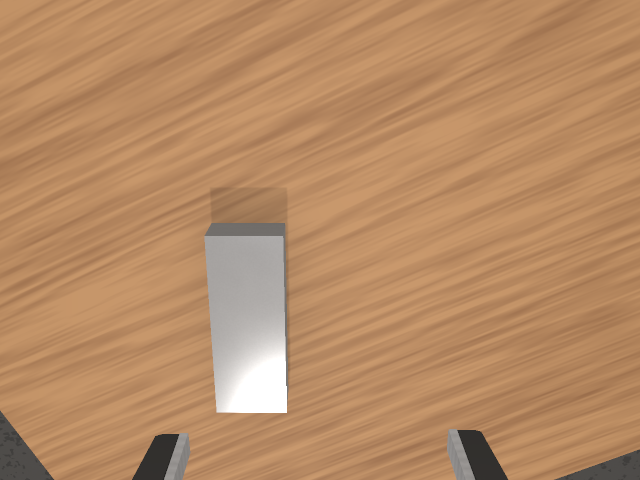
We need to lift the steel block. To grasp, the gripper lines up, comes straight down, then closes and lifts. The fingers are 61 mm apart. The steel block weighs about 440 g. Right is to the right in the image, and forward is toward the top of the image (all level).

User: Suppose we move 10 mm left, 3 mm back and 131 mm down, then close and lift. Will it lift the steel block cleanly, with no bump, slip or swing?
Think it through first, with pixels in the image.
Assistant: Open fingertips: [228, 255] and [361, 254]
Their height above the table: 8 mm
Way in: a finger hits the steel block at [222, 269].
Answer: No.

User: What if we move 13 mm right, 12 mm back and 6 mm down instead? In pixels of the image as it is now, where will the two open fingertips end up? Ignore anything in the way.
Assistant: [248, 466] and [487, 463]

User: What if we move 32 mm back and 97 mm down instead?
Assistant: [243, 348] and [389, 346]

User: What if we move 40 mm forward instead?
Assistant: [175, 286] and [461, 282]
